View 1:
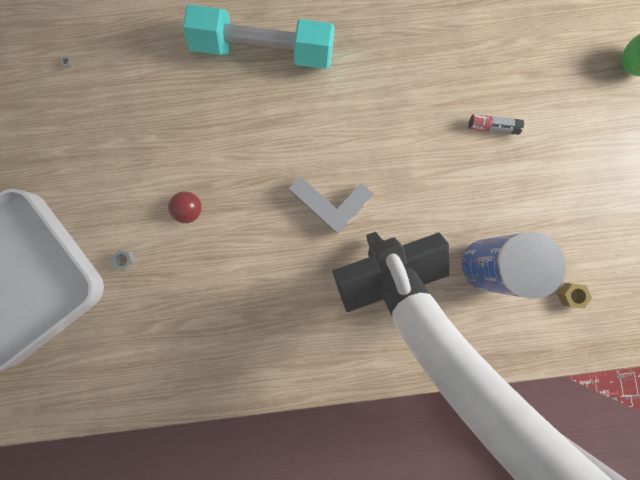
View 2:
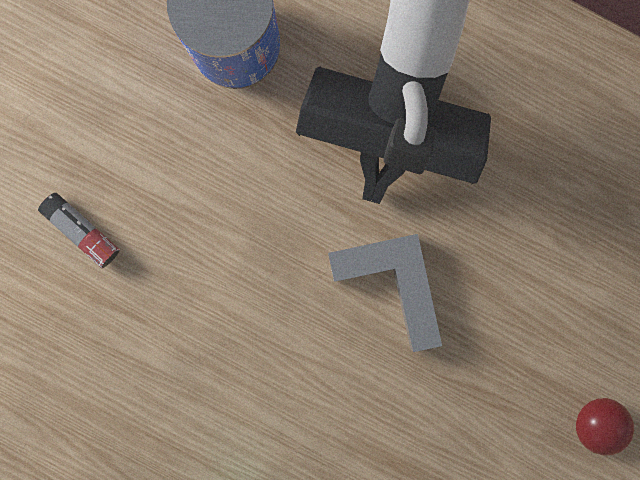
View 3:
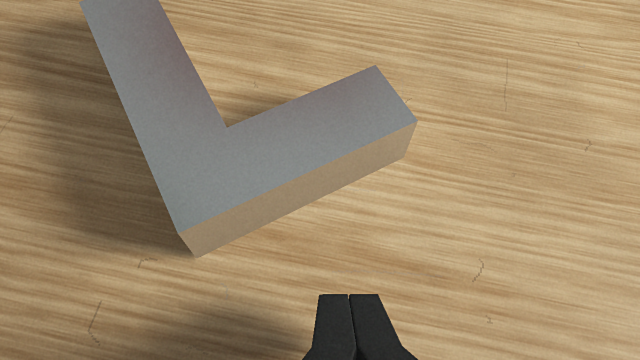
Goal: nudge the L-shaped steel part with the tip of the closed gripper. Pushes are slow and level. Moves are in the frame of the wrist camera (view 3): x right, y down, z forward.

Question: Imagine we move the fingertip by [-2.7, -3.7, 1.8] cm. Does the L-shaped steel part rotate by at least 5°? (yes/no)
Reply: no

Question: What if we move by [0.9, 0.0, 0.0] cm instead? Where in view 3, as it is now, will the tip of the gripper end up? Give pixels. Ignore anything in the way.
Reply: [381, 321]
